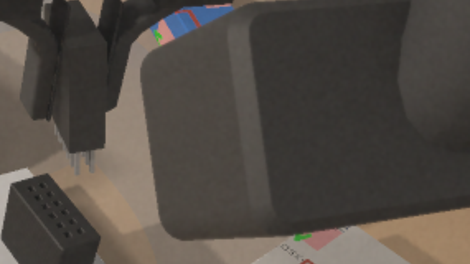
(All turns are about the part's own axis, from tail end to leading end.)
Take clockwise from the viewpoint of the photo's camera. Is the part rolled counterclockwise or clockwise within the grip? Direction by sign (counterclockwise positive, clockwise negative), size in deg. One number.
-7.7

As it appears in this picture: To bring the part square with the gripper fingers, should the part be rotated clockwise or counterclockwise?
Counterclockwise

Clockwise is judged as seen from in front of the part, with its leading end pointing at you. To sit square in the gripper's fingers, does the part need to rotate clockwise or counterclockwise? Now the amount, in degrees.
Clockwise, 7.7 degrees
